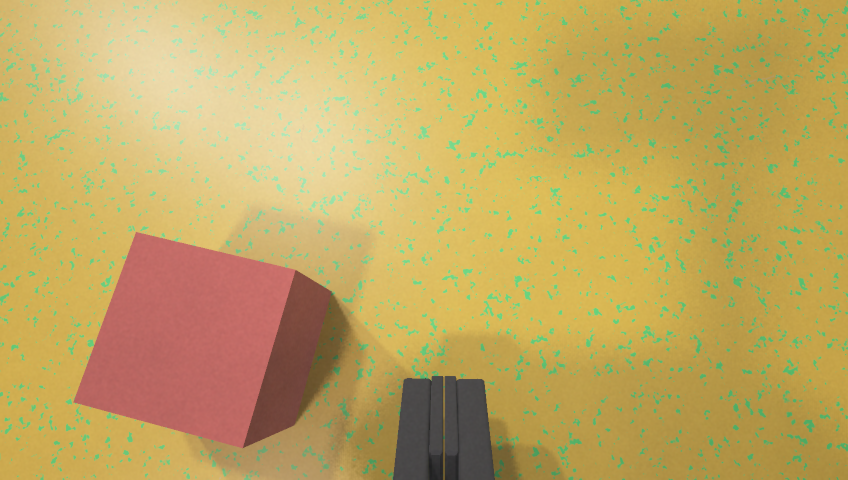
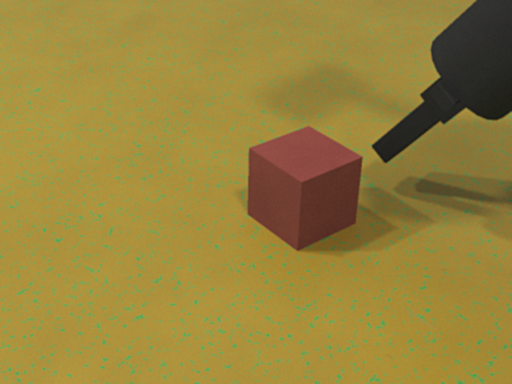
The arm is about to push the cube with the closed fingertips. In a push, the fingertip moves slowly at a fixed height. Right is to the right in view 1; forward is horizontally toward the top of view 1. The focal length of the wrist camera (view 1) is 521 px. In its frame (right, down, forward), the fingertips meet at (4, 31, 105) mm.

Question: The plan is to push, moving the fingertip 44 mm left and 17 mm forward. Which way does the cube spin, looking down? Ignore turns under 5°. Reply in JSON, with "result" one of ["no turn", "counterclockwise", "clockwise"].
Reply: {"result": "counterclockwise"}
